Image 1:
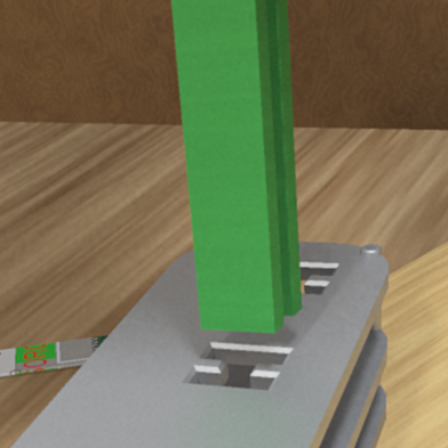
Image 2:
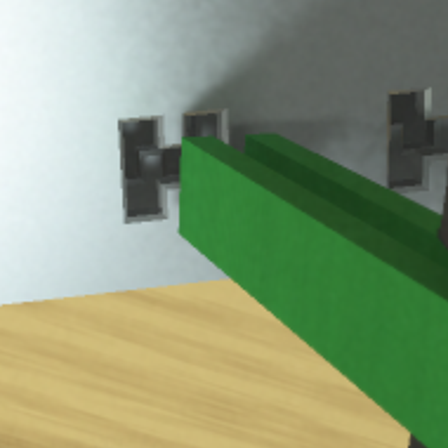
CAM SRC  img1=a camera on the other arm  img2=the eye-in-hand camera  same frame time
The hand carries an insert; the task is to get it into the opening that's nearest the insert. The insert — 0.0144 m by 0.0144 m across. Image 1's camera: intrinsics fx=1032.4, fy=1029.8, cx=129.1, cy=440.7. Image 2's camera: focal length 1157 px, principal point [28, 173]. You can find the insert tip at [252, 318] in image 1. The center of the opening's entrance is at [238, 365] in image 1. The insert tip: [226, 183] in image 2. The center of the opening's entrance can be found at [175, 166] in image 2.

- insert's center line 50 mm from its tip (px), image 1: [232, 32]
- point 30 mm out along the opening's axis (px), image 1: [228, 209]
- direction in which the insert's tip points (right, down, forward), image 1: [0.11, 0.91, 0.40]
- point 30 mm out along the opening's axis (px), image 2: [225, 236]
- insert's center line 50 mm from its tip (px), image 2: [403, 299]
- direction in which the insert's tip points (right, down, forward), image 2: [-0.21, -0.24, 0.95]
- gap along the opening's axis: 7 mm
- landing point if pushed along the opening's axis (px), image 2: [215, 170]
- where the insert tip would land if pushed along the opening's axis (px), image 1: [254, 350]
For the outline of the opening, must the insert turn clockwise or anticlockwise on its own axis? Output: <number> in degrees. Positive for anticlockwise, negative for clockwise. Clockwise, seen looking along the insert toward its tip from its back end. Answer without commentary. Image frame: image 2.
5
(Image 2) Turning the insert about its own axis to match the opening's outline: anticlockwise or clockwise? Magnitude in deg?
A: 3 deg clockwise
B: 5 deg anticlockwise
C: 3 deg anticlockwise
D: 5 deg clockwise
B
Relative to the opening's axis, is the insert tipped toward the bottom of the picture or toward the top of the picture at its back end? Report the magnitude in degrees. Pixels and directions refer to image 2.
up, 3 deg
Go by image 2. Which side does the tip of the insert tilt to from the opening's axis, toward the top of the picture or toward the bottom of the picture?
down
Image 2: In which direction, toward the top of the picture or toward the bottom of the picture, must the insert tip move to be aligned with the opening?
up
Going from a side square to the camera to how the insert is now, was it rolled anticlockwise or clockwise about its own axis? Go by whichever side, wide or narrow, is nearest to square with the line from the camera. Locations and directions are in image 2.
anticlockwise
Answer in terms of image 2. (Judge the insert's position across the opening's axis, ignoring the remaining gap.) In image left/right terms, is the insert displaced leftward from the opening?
No
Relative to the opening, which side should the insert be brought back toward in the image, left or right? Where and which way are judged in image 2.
Left
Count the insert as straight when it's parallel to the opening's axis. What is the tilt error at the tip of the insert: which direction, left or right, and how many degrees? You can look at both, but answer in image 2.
Left, 7°
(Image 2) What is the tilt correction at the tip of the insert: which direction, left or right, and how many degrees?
Right, 7°
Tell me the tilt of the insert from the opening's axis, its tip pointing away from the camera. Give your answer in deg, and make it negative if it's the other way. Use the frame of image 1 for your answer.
-8
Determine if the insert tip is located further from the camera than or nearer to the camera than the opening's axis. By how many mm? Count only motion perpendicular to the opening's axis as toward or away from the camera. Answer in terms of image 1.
further, 6 mm
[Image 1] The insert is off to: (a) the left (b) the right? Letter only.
b
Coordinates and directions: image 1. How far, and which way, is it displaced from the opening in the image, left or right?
3 mm right
